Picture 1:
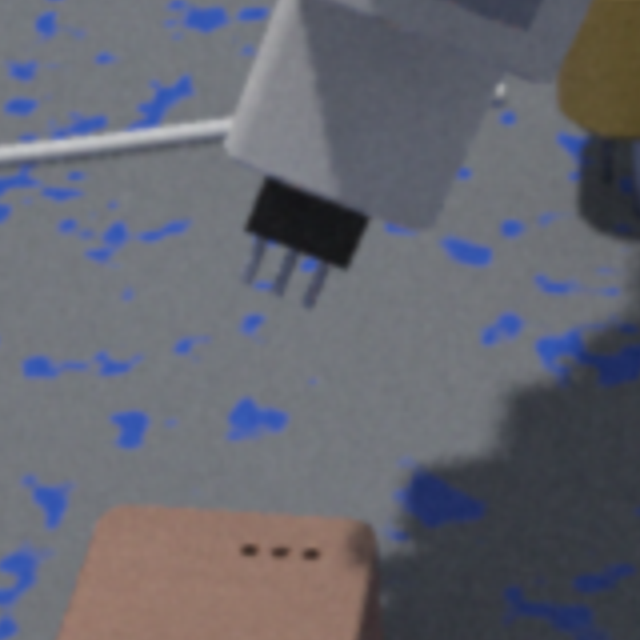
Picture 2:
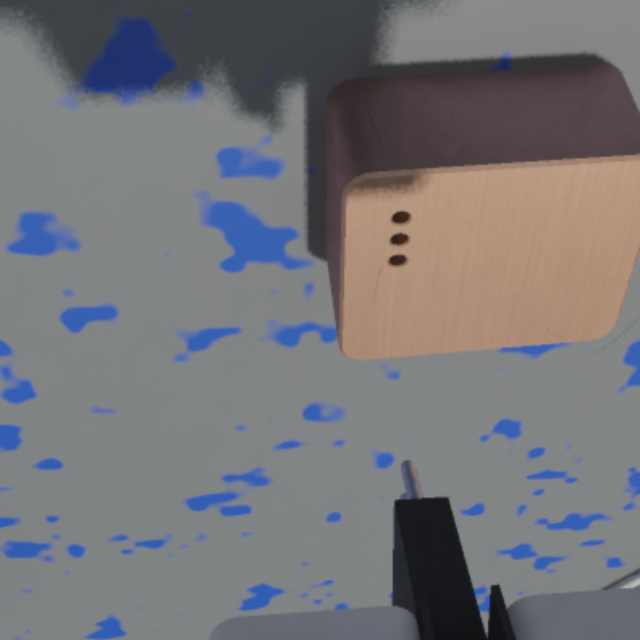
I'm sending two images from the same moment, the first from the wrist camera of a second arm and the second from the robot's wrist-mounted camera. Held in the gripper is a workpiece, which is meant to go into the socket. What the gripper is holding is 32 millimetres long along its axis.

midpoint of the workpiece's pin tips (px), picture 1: (276, 293)
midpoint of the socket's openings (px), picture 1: (280, 551)
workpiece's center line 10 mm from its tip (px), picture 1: (307, 220)
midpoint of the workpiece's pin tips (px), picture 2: (407, 498)
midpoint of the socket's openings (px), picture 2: (399, 240)
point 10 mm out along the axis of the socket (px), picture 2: (413, 309)
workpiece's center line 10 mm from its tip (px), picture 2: (423, 573)
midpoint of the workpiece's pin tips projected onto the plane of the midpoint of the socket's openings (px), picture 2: (362, 235)
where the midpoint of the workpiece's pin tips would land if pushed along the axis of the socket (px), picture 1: (297, 526)
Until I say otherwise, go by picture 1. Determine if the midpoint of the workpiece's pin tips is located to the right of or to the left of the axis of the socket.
right
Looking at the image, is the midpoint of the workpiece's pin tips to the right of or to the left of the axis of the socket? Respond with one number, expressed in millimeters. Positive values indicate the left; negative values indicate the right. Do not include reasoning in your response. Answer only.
-2.2
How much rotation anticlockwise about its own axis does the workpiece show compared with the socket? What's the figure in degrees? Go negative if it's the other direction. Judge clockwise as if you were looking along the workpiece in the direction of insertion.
-1
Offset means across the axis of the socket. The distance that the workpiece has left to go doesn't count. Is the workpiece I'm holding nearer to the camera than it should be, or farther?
It's farther than it should be.
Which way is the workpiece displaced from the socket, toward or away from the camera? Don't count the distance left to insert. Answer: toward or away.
away
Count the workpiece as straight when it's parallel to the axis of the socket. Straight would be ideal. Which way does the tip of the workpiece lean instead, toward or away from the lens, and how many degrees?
Away from the lens, 4°
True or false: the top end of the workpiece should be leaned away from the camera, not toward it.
True
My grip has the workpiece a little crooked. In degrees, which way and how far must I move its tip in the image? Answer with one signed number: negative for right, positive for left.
-23°
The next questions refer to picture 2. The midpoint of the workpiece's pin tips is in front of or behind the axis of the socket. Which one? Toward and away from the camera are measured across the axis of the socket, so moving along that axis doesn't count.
in front
